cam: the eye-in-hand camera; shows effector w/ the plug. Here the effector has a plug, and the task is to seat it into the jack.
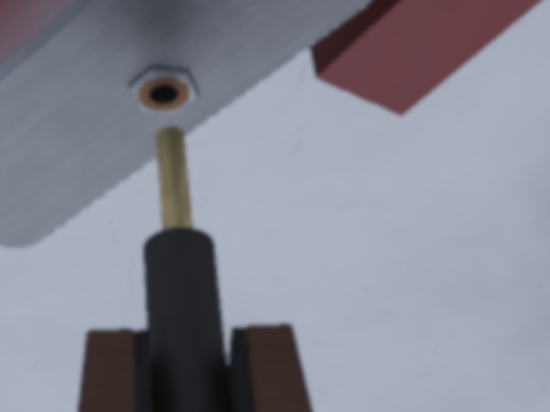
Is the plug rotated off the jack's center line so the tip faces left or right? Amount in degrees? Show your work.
Tip at (169, 132)
30 mm back along its center line: (185, 337)
If it were straight, that would be at (183, 337)
The difference has a component of 2.5 px right
At about 8.61 px/mm, that's 2.5 / 8.61 = 0.3 mm
Its tail end leans asin(0.3 / 30) = 1° that way, so its tip points left
=> 1° left
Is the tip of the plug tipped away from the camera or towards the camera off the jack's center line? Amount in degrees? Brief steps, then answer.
If it were straight, the plug would be seen about 52° from end-on
It's seen about 52° from end-on
Its tail end leans 52 - 52 = 0°
=> 0°
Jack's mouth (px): (163, 94)
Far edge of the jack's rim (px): (164, 104)
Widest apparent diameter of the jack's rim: 30 px
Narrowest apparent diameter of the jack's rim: 20 px
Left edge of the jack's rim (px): (148, 95)
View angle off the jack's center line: 50°
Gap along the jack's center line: 7.5 mm
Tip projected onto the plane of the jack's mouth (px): (167, 90)
